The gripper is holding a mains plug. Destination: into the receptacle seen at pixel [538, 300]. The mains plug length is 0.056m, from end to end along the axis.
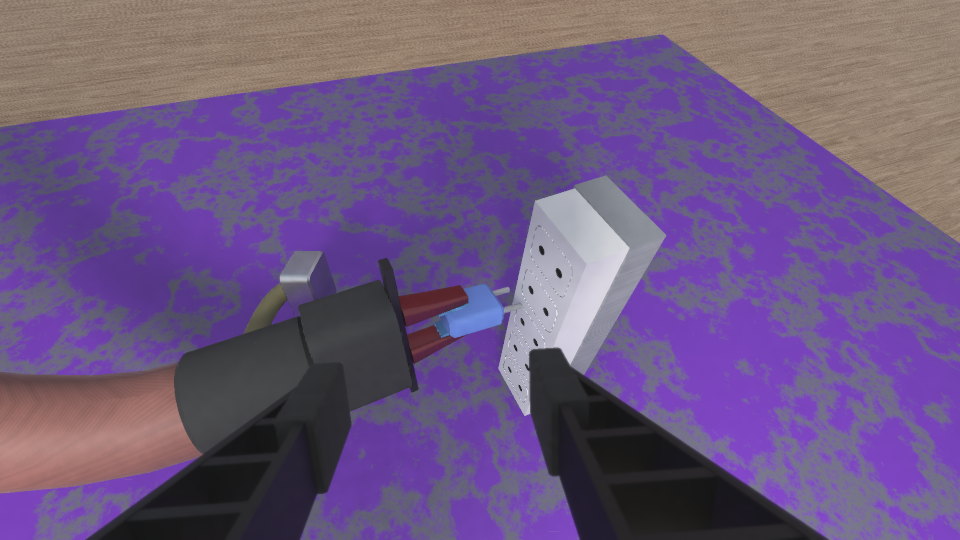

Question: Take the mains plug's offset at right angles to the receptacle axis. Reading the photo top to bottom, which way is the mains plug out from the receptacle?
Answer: Toward the top
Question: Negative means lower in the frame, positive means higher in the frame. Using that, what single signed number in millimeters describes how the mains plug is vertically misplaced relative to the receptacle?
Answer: +8.2 mm
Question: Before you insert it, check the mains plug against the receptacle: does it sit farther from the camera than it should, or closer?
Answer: Farther
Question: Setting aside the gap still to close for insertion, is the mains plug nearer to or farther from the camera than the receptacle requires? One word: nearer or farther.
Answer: farther
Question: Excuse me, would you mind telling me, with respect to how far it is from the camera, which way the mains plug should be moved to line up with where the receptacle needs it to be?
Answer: Nearer the camera
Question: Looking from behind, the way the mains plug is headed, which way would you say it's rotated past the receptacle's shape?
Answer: Counterclockwise.
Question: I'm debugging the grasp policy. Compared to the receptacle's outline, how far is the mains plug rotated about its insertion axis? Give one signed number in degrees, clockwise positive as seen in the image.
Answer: -12.7°
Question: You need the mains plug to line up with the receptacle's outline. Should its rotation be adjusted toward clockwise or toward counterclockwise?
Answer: It should be adjusted toward clockwise.
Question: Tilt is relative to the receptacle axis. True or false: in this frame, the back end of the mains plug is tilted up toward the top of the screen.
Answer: True
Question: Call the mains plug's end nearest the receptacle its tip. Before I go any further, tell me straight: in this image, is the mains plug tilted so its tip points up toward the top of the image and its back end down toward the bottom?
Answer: No
